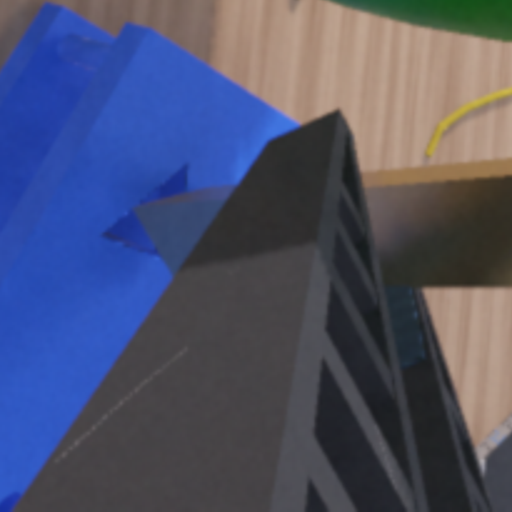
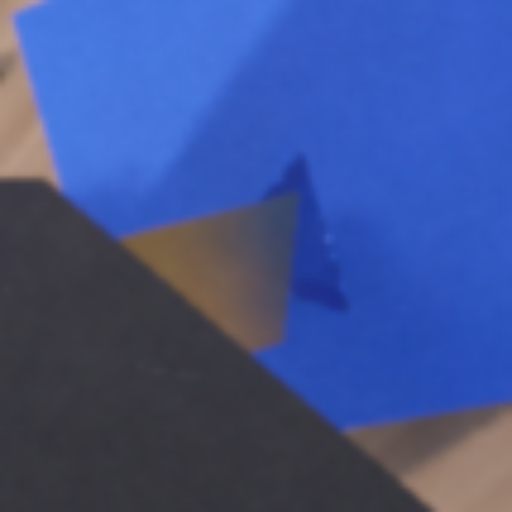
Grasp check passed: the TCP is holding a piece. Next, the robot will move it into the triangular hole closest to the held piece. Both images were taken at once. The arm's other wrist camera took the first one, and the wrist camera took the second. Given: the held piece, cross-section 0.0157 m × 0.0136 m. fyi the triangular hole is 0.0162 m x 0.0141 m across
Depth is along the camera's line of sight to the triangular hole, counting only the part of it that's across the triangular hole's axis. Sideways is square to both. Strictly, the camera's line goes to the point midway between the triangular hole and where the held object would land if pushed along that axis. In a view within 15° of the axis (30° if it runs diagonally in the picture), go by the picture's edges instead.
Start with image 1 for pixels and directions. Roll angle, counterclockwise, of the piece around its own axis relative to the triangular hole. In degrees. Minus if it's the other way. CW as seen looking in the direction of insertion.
-31
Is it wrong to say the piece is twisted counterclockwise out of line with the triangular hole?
Yes
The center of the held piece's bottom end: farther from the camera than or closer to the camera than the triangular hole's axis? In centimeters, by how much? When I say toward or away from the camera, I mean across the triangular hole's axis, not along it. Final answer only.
0.01 cm farther
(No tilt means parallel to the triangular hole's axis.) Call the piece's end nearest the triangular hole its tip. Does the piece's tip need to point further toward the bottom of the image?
No
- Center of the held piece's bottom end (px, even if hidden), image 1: (169, 227)
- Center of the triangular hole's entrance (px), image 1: (157, 221)
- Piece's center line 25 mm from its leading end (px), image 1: (296, 219)
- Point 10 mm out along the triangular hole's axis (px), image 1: (194, 241)
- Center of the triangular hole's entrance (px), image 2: (283, 245)
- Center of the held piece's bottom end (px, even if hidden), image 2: (266, 249)
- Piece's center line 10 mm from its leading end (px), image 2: (186, 271)
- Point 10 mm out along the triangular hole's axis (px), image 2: (232, 259)
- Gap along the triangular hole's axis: 0.33 cm
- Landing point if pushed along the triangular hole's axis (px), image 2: (282, 244)
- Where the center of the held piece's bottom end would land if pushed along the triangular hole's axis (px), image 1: (158, 220)
